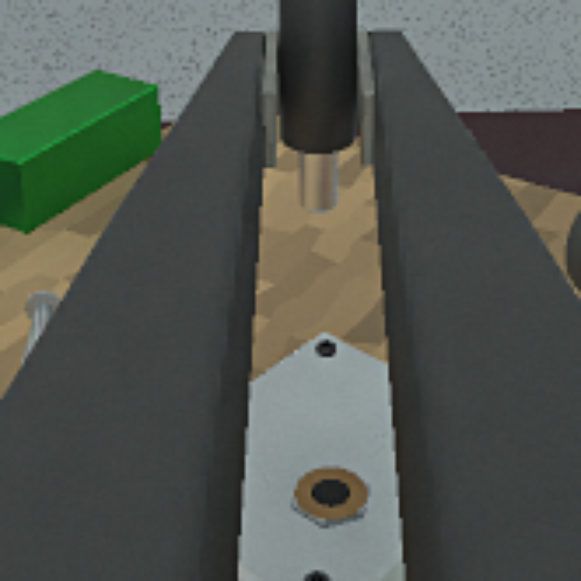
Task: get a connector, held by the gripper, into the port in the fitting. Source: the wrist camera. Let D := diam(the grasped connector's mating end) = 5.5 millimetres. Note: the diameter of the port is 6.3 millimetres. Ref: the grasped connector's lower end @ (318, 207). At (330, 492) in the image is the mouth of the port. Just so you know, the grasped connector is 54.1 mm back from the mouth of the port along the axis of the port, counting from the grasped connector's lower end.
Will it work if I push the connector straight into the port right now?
Not yet. Move the connector 1.6 mm right and 2.9 mm away from the camera. Then slide it straight in.
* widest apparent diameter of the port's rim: 39 px
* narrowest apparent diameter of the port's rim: 28 px
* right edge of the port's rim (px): (350, 492)
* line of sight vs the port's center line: 47°
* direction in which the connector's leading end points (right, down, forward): [0.01, 0.92, 0.39]
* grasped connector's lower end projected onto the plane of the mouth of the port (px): (320, 506)
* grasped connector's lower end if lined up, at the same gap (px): (330, 196)
